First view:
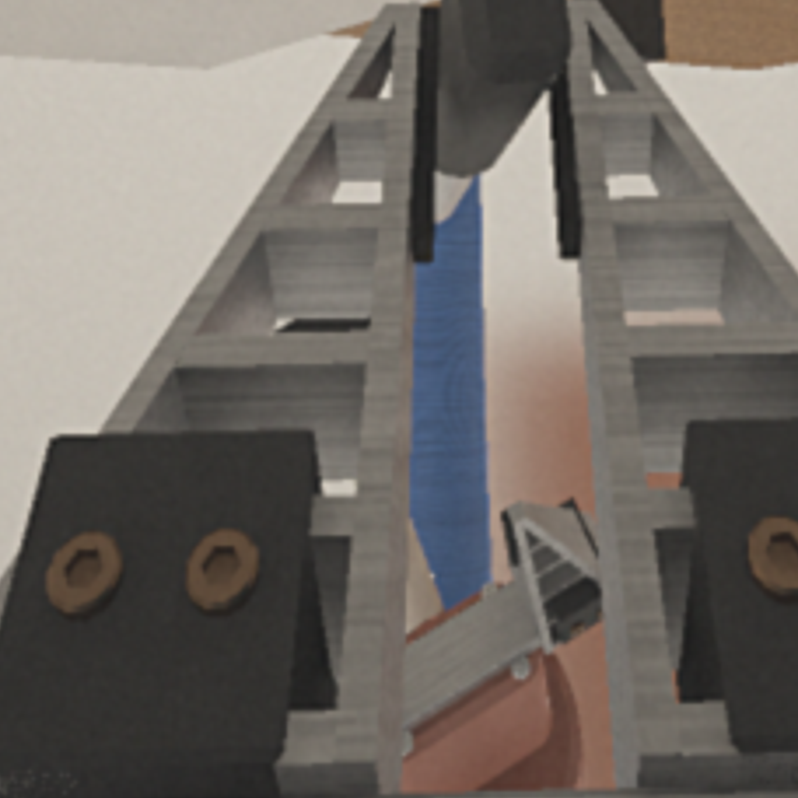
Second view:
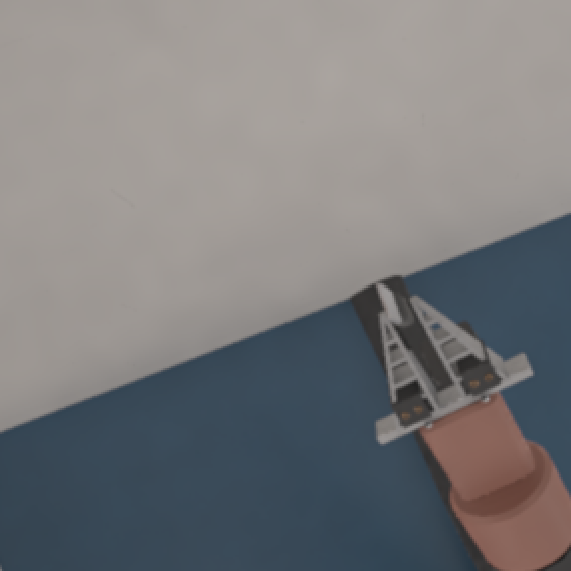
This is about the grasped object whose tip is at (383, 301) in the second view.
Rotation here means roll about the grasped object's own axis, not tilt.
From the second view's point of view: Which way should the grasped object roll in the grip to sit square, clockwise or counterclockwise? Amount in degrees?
counterclockwise, 6°
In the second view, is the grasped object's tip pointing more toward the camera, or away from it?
toward
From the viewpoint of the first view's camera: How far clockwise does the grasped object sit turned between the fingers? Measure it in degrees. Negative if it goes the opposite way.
-6
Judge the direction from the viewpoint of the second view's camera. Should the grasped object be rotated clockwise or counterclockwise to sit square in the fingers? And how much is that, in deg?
counterclockwise, 6°
